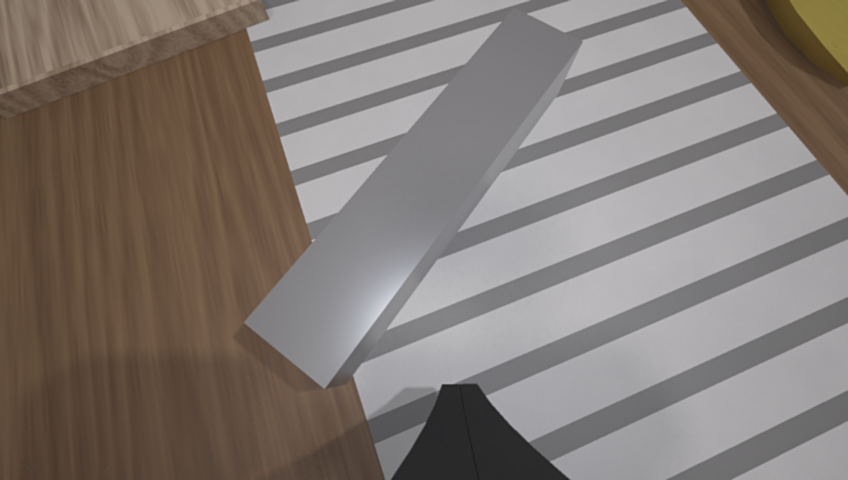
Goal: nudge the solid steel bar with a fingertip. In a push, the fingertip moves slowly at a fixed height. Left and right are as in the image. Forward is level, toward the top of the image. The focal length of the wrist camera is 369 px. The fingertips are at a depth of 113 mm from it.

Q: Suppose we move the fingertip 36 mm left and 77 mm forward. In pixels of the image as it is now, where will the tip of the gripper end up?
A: (356, 173)

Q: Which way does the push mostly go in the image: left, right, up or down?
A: up

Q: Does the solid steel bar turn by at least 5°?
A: Yes
